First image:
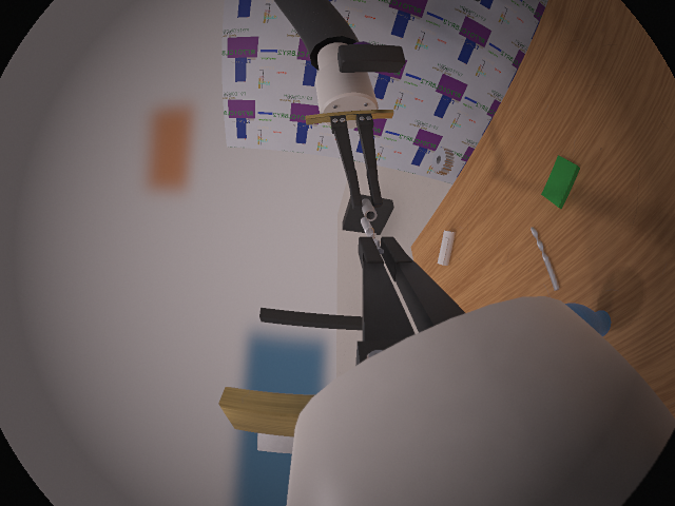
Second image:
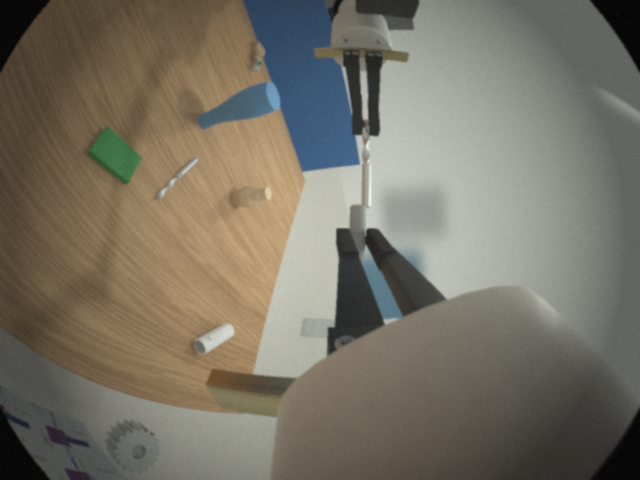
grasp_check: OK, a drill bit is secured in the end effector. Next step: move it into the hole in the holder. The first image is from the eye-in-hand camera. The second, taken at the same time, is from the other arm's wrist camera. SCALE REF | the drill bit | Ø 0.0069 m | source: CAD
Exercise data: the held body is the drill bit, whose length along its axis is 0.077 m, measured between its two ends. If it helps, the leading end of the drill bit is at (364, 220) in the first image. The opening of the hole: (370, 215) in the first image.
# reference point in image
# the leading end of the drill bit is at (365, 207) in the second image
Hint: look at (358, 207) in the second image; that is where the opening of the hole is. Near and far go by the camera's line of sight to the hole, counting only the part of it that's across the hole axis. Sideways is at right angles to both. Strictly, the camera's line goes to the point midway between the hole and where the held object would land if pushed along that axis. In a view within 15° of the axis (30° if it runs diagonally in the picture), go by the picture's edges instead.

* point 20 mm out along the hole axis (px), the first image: (374, 223)
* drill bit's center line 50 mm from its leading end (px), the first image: (372, 237)
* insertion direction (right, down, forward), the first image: [-0.01, -0.47, 0.88]
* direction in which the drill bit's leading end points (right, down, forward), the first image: [-0.01, -0.36, 0.93]
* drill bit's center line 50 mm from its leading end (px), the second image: (366, 147)
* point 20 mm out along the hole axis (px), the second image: (358, 182)
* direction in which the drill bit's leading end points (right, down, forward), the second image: [-0.07, 0.99, -0.11]
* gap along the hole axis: 2.0 mm
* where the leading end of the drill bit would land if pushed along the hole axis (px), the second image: (365, 210)
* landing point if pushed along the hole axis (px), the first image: (363, 220)
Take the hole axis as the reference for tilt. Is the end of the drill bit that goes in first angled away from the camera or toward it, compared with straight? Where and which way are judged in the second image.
away
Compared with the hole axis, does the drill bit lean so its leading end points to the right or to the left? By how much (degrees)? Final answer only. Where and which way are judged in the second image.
left, 1°
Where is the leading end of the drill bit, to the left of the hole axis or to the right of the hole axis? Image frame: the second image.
right
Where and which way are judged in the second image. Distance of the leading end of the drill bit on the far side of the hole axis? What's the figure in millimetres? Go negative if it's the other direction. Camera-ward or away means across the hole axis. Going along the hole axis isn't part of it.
4.9
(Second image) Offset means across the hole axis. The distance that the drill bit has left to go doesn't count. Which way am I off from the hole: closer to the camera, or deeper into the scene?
Deeper into the scene.
